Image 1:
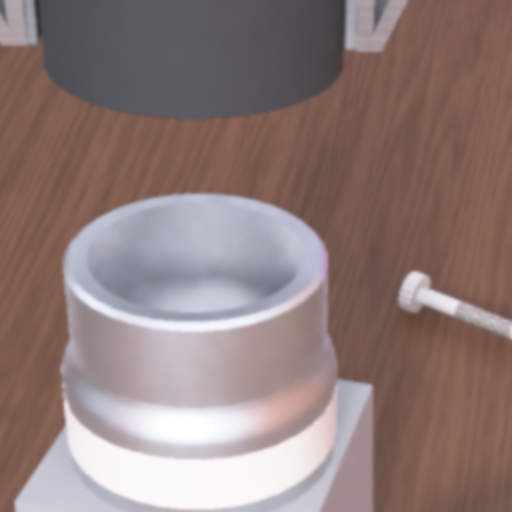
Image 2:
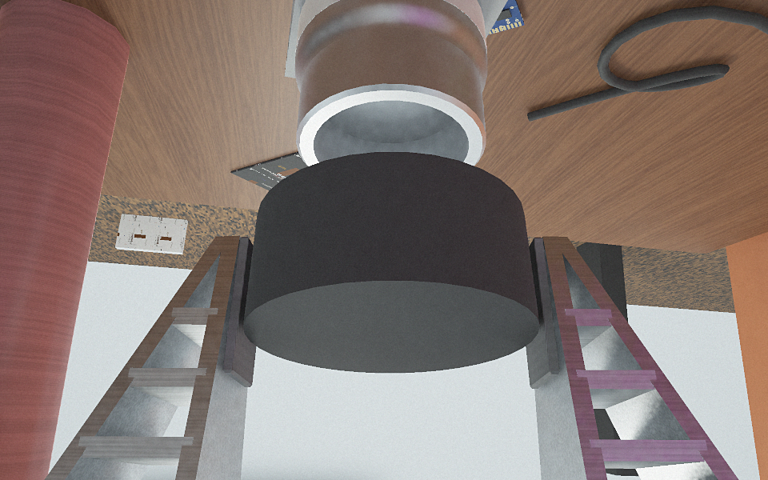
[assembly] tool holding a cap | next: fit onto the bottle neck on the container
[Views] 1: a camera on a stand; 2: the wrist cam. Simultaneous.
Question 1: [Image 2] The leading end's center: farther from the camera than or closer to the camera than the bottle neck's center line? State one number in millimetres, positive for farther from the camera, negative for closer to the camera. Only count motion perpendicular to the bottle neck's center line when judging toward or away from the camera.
-16.4
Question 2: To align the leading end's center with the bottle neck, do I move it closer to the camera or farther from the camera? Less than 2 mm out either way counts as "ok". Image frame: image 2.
Farther
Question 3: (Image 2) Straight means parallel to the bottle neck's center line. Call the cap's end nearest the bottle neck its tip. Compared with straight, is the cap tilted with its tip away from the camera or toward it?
It's tilted with its tip away from the camera.
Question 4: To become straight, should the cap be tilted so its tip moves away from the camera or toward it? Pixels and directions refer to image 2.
It should be tilted so its tip moves toward the camera.
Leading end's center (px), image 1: [195, 60]
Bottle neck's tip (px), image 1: [196, 254]
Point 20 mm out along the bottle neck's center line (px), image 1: [192, 155]
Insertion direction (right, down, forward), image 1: [-0.03, 0.80, 0.60]
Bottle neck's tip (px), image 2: [390, 151]
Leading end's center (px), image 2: [390, 230]
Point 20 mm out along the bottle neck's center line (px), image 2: [390, 220]
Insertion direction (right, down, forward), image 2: [0.01, -0.91, 0.42]
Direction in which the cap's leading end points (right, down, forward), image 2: [0.00, -0.89, 0.46]
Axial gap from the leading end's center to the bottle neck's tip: 30.8 mm
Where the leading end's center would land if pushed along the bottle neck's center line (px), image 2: [390, 110]
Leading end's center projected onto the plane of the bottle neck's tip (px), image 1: [200, 211]
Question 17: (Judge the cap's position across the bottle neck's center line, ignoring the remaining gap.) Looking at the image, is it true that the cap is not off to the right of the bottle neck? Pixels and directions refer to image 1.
No
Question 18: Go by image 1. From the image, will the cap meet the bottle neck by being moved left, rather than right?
Yes
